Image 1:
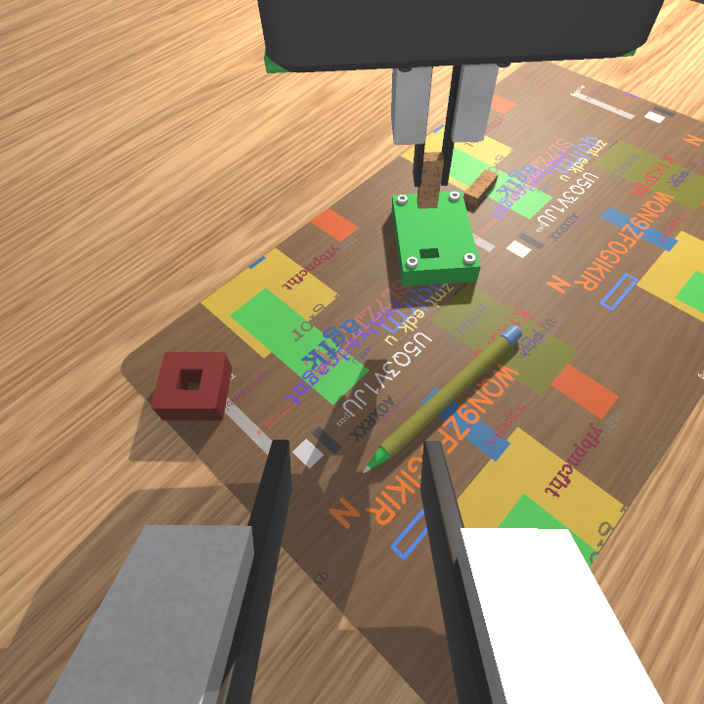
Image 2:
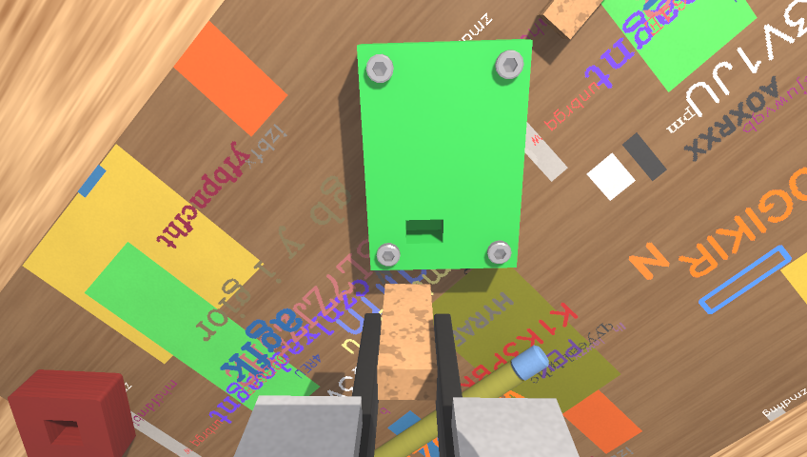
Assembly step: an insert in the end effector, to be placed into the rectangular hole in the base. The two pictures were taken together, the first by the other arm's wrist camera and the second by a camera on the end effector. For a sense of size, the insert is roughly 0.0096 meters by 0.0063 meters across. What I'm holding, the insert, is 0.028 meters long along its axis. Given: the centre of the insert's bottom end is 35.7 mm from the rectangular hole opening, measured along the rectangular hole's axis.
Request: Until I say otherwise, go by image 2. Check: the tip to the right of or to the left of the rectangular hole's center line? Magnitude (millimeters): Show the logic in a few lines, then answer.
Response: Tip at [407, 296], rectangular hole at [424, 231]
Gap along the axis ≈ 35.7 mm
Pushed straight in, it lands at [408, 231]
Its miss has a component of 16.4 px to the left
Scale that way ≈ 3.5 px/mm
Offset = 16.4 / 3.5 = 4.7 mm
Answer: Left, 4.7 mm
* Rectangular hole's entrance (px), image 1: [429, 253]
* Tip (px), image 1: [426, 204]
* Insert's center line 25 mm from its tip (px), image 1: [432, 161]
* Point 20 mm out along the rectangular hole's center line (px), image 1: [433, 226]
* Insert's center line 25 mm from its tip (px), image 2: [407, 374]
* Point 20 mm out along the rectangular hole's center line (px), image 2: [426, 263]
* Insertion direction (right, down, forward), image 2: [0.01, -0.39, 0.92]
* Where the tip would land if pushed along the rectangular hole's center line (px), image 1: [421, 253]
